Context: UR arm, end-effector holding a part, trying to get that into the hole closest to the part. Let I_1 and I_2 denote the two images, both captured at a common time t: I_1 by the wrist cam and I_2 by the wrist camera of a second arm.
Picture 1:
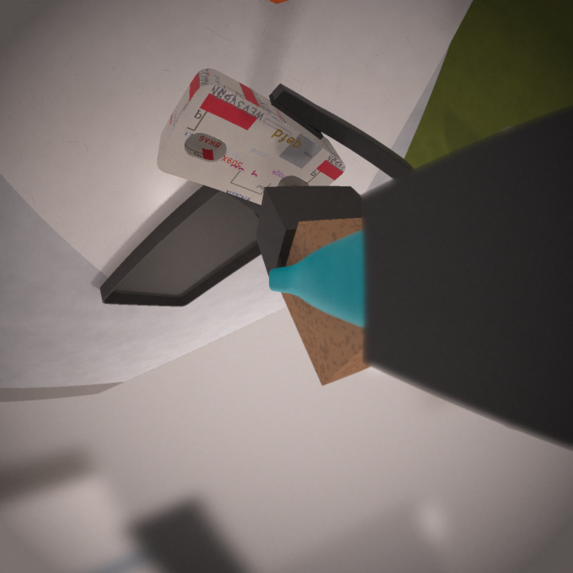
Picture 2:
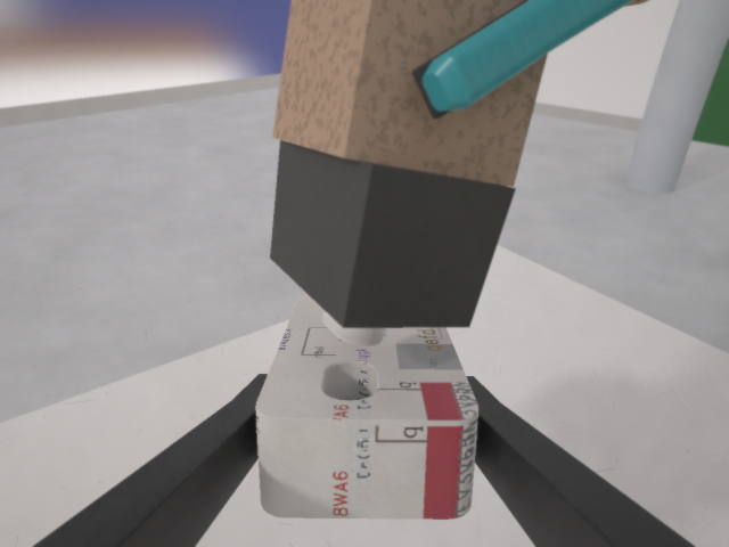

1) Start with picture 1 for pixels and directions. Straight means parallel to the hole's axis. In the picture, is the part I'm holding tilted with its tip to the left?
Yes
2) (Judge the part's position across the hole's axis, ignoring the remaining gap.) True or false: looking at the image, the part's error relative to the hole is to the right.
False
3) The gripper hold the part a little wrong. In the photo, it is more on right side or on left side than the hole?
Left side
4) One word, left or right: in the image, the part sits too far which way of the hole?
left
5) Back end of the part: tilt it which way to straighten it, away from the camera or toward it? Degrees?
Away from the camera, 6°
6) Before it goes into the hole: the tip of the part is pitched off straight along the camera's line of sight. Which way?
Away from the lens
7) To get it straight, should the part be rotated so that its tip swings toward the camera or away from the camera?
Toward the camera
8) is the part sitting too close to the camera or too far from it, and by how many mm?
too close to the camera, 2.2 mm
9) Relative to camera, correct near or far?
Far
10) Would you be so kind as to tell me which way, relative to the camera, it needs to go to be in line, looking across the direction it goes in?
Away from the camera
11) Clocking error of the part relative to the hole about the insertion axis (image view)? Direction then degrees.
CCW 27 deg
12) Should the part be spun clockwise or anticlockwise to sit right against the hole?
clockwise
